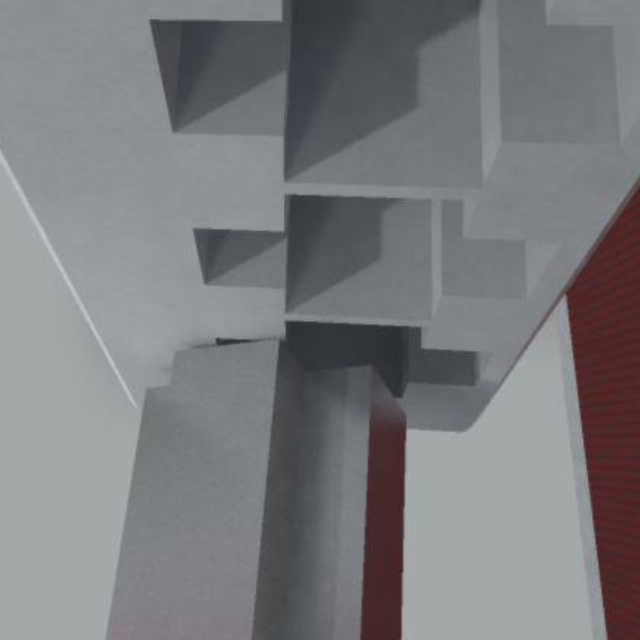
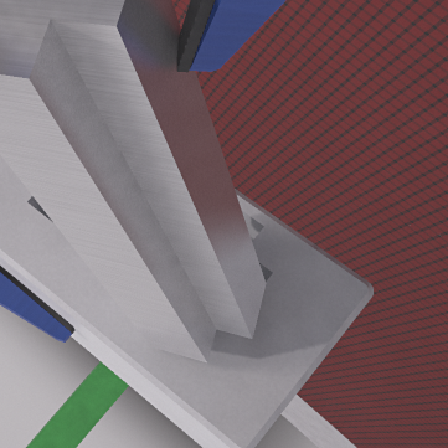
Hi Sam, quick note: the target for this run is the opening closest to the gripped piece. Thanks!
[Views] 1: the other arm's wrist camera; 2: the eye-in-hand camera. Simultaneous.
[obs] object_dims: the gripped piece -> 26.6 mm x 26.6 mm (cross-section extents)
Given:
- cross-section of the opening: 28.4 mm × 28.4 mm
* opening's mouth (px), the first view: (349, 362)
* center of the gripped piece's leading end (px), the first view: (274, 401)
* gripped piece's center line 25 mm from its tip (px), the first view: (253, 626)
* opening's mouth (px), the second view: (197, 255)
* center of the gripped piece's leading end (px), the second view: (195, 294)
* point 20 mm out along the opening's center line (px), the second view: (202, 232)
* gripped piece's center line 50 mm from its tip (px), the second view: (147, 208)
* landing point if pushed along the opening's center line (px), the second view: (194, 298)
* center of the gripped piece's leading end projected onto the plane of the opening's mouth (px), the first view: (275, 370)

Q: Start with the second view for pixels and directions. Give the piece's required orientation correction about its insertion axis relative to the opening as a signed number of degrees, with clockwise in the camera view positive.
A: 22°

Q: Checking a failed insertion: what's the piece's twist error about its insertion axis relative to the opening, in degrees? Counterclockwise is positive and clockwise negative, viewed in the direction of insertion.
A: 22°

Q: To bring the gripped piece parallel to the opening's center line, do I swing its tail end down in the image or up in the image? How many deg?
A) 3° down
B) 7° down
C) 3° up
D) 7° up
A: B

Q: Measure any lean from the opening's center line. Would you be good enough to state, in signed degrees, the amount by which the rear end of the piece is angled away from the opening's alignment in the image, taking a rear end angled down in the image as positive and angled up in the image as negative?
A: -7°

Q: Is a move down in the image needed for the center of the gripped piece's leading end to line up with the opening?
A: no

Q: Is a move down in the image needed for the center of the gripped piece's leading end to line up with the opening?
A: no

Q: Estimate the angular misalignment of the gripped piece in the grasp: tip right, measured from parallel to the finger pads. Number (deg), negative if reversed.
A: +18

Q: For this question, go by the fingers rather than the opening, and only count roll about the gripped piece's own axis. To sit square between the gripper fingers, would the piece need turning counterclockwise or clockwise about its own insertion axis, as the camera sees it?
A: Counterclockwise

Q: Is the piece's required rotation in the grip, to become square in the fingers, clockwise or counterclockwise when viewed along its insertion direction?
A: Counterclockwise
